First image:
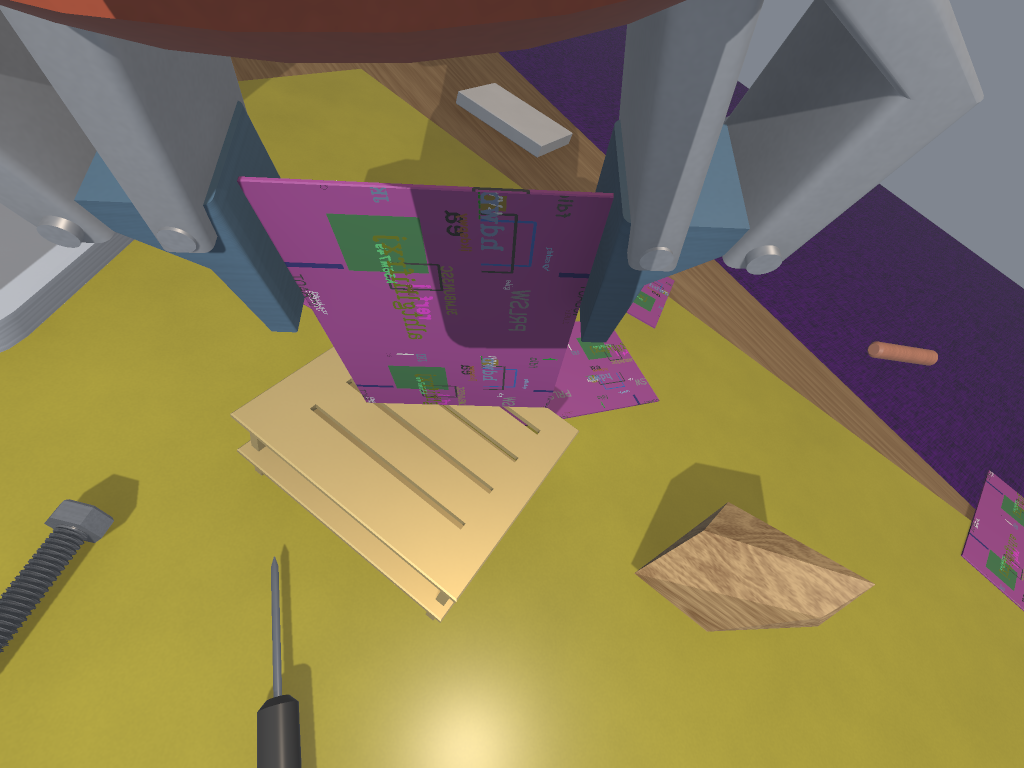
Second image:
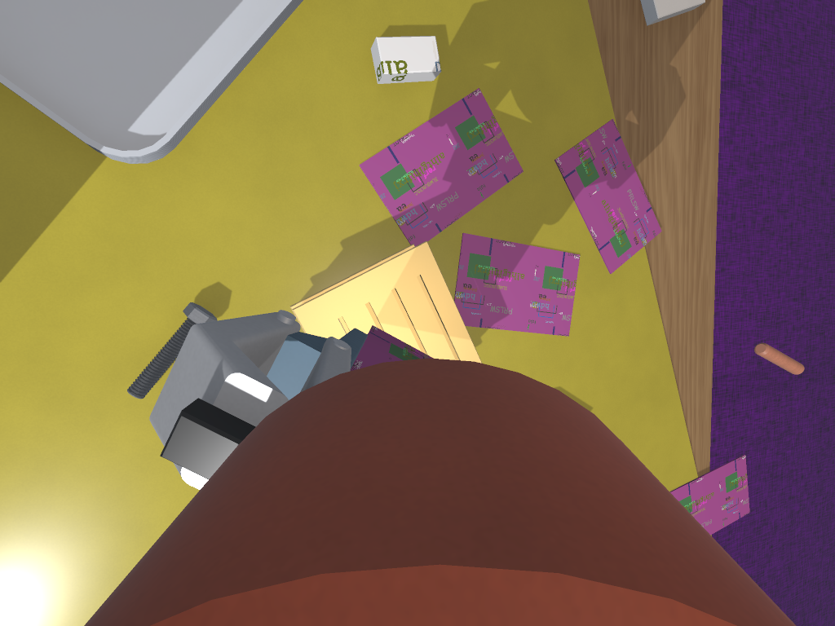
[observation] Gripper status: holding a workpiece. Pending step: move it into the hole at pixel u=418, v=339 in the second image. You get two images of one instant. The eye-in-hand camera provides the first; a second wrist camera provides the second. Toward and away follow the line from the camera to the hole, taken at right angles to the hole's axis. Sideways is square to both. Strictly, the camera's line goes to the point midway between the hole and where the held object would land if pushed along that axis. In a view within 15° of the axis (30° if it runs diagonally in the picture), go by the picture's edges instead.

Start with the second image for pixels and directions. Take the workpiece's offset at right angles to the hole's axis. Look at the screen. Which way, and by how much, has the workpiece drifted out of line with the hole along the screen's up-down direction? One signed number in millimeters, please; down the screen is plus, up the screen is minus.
+5 mm
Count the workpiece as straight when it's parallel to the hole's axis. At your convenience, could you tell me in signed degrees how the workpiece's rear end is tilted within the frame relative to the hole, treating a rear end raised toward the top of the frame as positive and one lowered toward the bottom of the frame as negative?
-15°
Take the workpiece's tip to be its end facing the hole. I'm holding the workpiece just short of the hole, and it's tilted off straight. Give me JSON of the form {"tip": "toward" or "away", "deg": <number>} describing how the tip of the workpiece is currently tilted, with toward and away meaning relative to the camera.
{"tip": "away", "deg": 16}
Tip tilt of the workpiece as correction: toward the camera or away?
As correction, the tip should be tilted 16° toward the camera.
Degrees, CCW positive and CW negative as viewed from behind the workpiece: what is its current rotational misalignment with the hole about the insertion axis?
35°
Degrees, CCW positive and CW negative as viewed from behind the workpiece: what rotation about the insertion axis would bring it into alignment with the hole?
-35°
